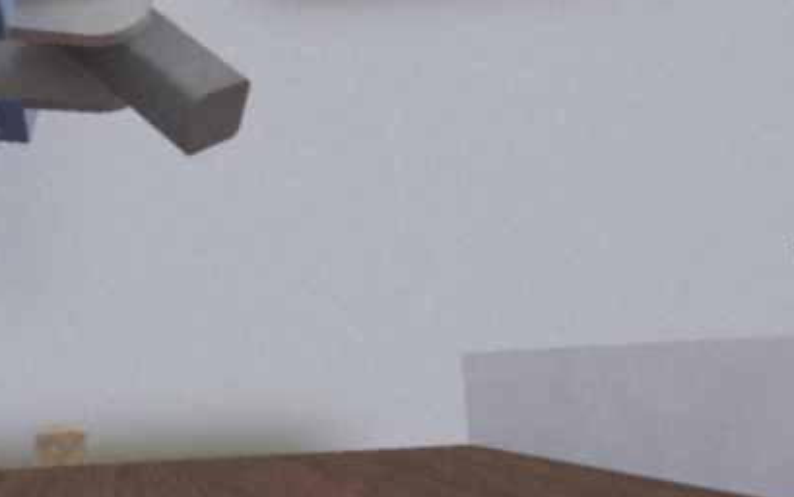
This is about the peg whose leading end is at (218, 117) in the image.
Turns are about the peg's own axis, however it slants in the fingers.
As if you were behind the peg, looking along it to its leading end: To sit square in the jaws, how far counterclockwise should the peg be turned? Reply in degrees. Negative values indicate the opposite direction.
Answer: -19.1
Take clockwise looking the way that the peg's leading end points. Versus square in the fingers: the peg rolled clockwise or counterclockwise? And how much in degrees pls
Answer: 19.1° counterclockwise
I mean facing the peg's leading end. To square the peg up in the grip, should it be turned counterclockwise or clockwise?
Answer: counterclockwise
